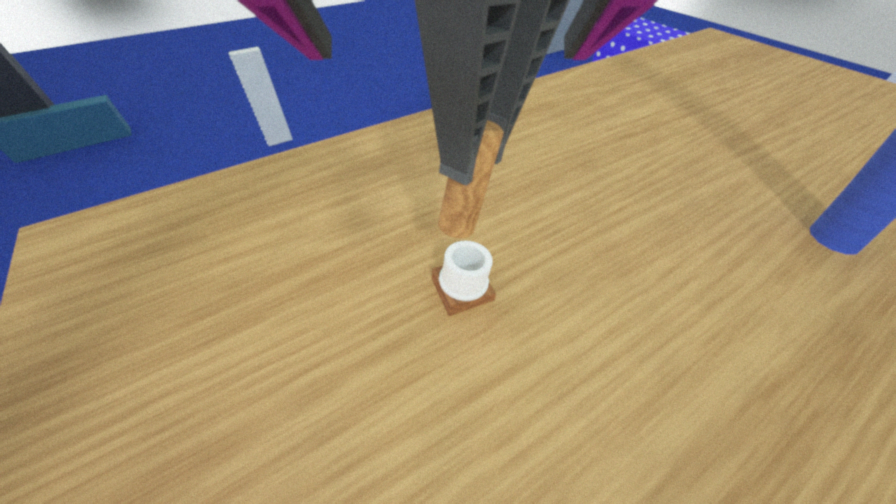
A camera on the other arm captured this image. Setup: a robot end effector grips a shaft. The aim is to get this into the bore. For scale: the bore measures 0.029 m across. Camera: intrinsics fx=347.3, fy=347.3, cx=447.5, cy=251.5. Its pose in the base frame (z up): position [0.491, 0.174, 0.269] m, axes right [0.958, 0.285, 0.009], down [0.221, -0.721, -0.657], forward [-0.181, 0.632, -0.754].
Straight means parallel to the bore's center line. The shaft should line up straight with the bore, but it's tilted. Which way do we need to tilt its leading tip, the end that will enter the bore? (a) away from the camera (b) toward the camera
a
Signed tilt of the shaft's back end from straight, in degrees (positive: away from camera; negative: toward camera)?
+10.9°
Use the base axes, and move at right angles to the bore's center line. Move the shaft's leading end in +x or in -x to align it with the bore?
+x
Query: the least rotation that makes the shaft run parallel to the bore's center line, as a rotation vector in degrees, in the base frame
[11, -3, -1]
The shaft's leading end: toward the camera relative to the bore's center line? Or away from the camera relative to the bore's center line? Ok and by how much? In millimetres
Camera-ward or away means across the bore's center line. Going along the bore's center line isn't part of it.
toward, 20.5 mm
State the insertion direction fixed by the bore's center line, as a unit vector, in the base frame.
[-0.08, -0.06, -0.99]
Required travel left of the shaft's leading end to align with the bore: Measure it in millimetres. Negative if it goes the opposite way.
-14.1
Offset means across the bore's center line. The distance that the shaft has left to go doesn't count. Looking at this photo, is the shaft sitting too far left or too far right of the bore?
It's sitting too far left.
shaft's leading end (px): (455, 229)
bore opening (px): (468, 258)
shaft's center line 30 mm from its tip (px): (465, 191)
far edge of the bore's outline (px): (470, 246)
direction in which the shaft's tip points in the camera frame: [-0.20, 0.79, 0.58]
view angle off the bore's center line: 43.3°
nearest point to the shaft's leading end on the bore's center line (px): (478, 214)
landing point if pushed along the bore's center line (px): (448, 272)
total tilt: 11.5°
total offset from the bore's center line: 24.9 mm
